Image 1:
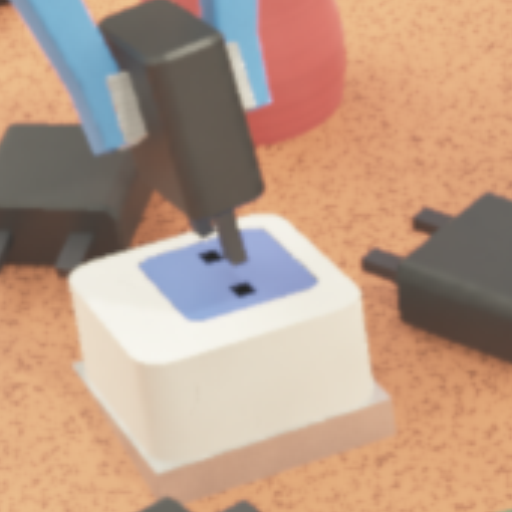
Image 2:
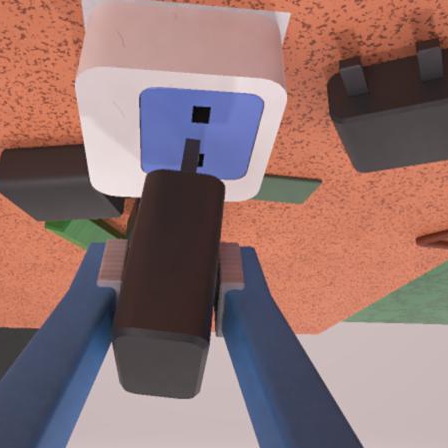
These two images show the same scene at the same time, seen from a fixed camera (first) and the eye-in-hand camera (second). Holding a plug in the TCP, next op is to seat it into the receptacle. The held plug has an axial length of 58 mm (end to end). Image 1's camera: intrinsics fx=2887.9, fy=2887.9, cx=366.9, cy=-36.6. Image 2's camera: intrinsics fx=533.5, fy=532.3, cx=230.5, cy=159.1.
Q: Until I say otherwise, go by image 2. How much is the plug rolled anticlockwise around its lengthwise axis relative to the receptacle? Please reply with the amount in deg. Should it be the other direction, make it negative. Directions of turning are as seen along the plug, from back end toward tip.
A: +1
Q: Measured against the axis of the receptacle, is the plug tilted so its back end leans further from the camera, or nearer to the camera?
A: Nearer
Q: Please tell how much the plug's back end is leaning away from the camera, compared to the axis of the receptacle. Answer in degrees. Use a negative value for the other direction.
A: -3
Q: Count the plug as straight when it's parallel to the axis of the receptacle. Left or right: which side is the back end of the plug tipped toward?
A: Left
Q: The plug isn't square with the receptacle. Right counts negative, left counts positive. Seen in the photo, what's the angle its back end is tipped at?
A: 6°
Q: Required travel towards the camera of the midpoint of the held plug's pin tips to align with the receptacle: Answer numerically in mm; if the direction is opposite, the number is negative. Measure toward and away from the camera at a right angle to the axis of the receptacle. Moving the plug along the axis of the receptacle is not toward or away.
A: +3.4
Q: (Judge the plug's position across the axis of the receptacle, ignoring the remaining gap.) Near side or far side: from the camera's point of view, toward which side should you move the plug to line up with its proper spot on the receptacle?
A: Near side
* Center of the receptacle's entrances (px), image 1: (226, 273)
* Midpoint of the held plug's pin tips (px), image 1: (220, 247)
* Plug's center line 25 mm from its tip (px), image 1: (193, 153)
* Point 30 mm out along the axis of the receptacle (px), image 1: (208, 159)
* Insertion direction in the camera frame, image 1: [0.13, 0.93, 0.34]
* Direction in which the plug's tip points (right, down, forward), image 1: [0.24, 0.92, 0.32]
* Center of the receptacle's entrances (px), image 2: (198, 138)
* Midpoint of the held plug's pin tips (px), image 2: (191, 169)
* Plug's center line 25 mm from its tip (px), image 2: (179, 243)
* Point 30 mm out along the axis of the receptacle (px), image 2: (196, 228)
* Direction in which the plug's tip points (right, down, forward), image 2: [0.08, -0.77, 0.63]
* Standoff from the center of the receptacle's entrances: 8.7 mm
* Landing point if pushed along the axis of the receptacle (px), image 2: (191, 145)
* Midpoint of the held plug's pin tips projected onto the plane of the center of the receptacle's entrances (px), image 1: (225, 280)
